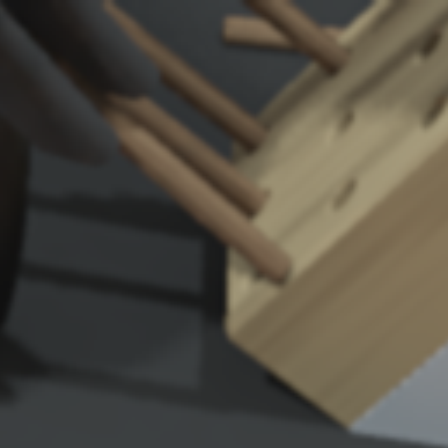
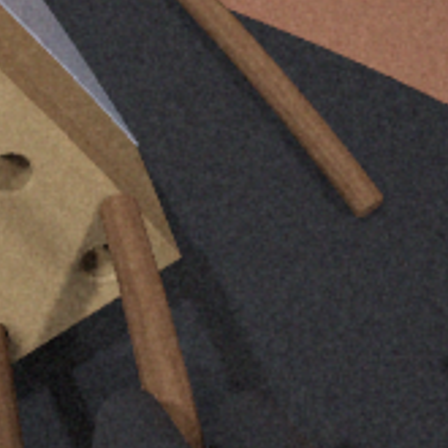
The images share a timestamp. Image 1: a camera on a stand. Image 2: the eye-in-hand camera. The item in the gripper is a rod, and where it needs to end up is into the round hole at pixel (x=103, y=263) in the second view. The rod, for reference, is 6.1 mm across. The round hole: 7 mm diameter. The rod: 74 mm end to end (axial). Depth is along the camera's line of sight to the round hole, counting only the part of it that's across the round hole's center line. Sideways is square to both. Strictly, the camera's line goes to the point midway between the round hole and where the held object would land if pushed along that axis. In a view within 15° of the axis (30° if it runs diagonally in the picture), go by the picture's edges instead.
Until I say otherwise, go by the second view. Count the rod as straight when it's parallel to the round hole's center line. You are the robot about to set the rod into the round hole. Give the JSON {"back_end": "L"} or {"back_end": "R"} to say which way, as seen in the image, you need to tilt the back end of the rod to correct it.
{"back_end": "R"}

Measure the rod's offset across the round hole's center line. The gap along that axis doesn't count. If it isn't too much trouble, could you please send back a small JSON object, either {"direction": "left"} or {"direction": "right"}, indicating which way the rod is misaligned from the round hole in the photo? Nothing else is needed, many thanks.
{"direction": "right"}

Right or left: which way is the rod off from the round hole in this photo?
It's off to the right.

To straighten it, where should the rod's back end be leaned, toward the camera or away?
It should be leaned away from the camera.

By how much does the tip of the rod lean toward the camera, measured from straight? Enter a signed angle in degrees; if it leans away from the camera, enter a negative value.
-2°

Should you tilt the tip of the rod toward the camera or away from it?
toward

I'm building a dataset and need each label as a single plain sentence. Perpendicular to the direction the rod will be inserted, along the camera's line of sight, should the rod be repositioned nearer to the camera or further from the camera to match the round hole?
It should be repositioned further from the camera.

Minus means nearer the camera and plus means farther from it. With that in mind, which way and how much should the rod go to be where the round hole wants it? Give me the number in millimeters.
+10.8 mm

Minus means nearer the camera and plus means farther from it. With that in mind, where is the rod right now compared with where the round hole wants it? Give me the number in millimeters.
-10.8 mm
